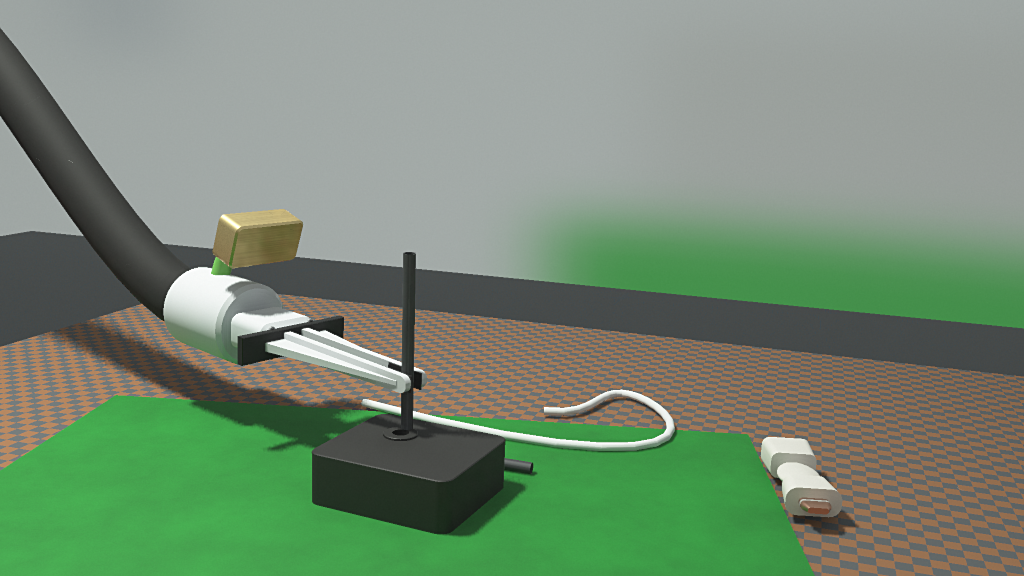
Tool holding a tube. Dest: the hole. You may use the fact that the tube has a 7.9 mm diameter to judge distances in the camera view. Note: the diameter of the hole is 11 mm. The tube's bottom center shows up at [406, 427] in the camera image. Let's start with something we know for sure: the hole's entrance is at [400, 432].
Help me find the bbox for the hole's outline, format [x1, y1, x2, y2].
[392, 429, 409, 435]

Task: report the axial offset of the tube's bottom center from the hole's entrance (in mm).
0 mm

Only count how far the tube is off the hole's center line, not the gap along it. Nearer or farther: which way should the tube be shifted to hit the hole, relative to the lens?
Nearer

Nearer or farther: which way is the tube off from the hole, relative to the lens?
Farther

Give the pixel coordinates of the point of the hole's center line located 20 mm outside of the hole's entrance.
[401, 402]

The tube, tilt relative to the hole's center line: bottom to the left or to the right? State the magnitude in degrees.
0°

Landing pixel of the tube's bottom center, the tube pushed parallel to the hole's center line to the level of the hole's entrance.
[406, 428]

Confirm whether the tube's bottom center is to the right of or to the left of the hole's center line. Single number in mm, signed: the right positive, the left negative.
4

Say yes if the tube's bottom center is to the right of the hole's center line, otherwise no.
yes

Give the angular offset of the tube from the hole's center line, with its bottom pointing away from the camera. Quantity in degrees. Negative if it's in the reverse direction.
3

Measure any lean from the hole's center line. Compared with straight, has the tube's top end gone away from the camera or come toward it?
Toward

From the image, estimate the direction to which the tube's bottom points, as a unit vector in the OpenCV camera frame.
[-0.04, 0.97, 0.25]

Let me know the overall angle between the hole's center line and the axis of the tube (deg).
3°
